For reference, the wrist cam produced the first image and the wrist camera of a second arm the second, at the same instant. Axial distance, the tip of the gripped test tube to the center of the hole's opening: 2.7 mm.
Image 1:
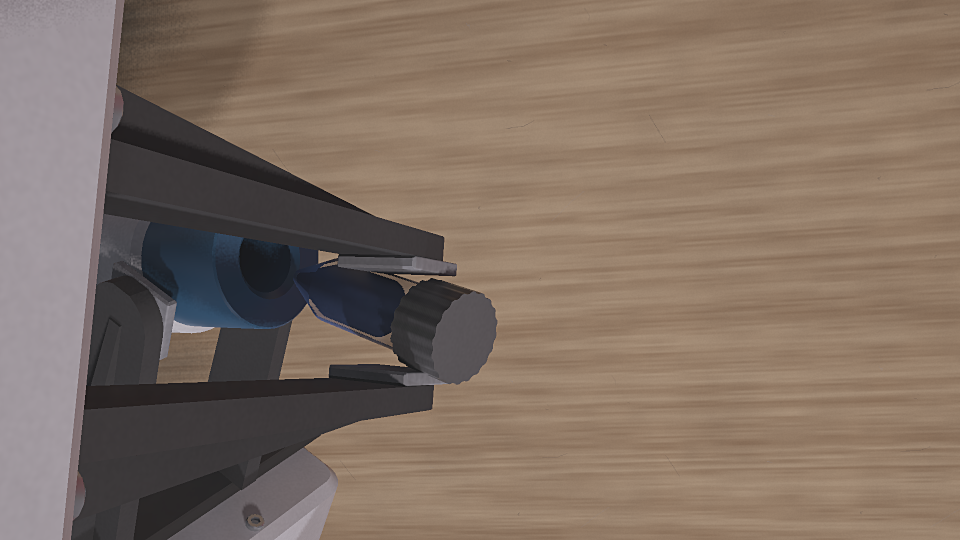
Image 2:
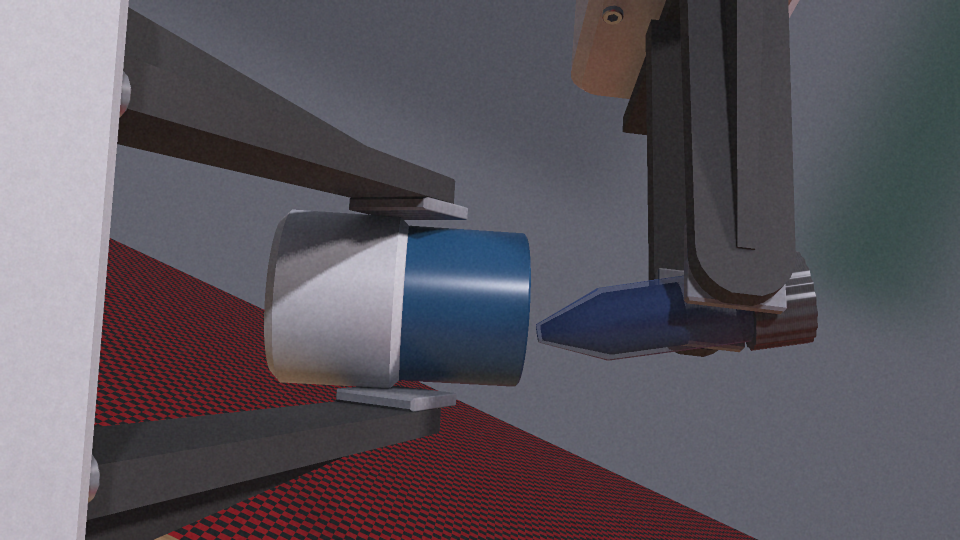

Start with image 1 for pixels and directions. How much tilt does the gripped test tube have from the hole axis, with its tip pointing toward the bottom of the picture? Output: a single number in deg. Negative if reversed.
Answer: -13
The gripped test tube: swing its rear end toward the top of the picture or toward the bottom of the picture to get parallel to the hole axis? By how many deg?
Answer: Up, 13 degrees
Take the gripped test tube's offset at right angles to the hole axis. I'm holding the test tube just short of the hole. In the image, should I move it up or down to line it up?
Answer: up
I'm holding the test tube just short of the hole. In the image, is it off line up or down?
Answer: down
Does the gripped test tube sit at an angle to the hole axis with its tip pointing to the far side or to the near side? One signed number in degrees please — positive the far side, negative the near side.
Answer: 9
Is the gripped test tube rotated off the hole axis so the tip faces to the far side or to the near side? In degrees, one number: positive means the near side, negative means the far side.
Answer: -9
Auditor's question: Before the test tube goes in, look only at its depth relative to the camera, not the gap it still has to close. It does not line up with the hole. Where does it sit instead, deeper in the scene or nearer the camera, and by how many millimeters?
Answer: Deeper in the scene, 5.4 mm
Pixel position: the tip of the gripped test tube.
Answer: (299, 276)
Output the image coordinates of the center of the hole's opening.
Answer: (270, 258)
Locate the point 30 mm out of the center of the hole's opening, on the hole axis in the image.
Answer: (385, 255)
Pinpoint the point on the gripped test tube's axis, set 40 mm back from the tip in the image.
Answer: (435, 327)
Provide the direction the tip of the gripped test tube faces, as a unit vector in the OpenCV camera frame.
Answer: [-0.74, -0.22, 0.63]
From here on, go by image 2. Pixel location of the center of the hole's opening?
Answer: (520, 309)
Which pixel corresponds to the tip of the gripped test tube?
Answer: (537, 333)
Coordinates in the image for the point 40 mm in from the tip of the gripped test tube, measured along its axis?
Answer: (760, 302)
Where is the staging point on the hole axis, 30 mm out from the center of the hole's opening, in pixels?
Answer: (675, 319)
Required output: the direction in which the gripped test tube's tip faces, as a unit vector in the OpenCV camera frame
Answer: [-0.98, 0.15, 0.10]
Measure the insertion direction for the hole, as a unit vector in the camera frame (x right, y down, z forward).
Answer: [-1.00, -0.06, -0.07]
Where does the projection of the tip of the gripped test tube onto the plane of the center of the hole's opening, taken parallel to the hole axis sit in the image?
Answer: (522, 332)
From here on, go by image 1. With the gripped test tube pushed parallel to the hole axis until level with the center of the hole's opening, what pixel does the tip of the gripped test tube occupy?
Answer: (290, 277)
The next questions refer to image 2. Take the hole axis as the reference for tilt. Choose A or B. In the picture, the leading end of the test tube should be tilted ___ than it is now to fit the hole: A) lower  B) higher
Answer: B
